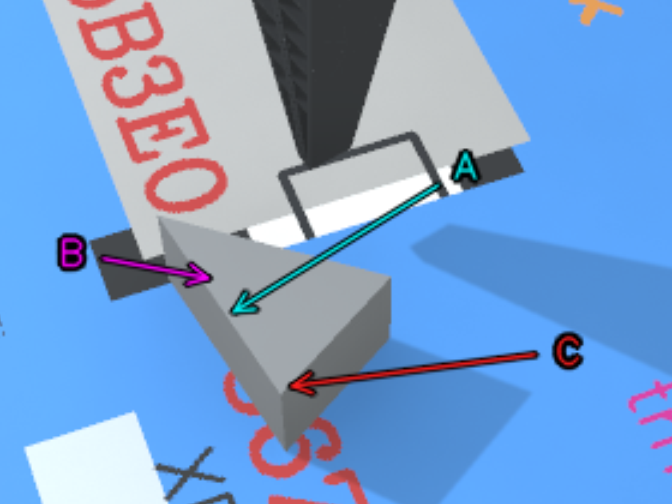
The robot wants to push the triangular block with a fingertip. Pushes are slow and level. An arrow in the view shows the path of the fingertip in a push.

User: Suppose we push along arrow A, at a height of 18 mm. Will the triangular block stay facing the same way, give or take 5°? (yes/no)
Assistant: no
